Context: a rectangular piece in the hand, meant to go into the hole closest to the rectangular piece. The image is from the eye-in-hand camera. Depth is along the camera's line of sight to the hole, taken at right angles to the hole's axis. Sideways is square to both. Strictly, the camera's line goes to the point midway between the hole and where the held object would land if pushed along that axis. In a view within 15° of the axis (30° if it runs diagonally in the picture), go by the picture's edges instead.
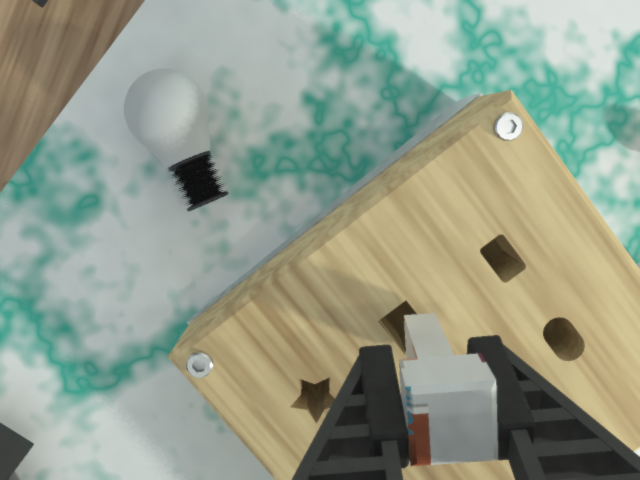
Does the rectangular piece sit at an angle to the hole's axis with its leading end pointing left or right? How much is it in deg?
2° right
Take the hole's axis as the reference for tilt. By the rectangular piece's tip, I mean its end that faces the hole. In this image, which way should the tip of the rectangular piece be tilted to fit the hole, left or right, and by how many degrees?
Left, 2 degrees
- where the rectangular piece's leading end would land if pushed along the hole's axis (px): (418, 331)
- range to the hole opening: 14.2 cm
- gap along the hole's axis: 2.8 mm
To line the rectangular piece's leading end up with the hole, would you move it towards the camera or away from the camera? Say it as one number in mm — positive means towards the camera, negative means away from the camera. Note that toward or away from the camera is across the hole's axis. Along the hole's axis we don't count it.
1.3
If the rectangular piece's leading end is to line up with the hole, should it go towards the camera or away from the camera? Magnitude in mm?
1.3 mm towards
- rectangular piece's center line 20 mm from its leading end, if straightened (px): (437, 369)
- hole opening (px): (407, 329)
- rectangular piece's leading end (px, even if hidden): (420, 335)
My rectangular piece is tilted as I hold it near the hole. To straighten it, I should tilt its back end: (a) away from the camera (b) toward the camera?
b
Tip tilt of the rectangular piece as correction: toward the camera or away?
As correction, the tip should be tilted 3° away from the camera.
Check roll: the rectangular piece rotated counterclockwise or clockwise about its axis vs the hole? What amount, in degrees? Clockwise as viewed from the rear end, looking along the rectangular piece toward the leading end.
33° clockwise
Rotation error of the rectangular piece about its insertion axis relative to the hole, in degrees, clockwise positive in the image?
+33
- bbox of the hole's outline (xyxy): [377, 300, 436, 359]
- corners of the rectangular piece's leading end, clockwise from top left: (405, 316), (432, 314), (434, 353), (408, 355)
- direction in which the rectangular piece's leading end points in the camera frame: [0.02, -0.23, 0.97]
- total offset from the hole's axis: 2.5 mm
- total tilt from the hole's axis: 4°
